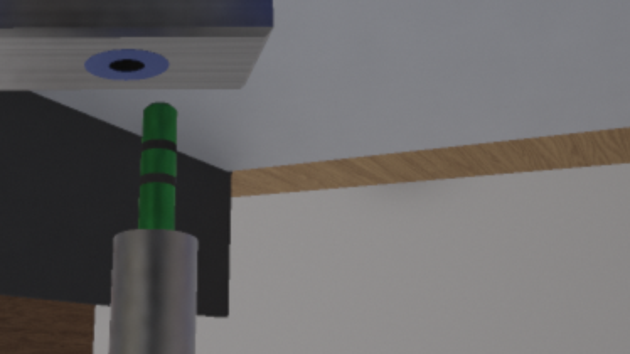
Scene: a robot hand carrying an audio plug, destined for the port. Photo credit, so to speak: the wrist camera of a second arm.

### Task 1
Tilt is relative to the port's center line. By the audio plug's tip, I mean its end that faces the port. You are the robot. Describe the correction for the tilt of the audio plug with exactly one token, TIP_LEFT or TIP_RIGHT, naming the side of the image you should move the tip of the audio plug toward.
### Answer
TIP_LEFT
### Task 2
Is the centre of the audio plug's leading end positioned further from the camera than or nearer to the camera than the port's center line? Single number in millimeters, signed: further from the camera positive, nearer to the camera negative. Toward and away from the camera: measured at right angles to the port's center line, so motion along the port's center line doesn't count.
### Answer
-4
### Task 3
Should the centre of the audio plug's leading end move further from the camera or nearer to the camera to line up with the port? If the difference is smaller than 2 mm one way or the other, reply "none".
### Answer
Further
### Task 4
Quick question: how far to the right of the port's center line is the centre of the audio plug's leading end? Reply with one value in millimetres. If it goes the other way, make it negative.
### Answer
4
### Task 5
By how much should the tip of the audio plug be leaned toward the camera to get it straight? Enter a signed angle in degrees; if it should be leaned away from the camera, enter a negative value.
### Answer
7°
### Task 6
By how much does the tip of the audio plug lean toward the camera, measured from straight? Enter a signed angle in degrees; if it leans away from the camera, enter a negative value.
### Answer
-7°
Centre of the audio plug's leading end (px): (160, 106)
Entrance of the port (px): (126, 65)
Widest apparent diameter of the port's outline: 36 px
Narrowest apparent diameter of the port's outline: 13 px
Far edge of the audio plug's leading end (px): (160, 111)
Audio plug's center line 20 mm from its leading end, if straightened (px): (162, 304)
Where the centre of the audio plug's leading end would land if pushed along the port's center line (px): (159, 49)
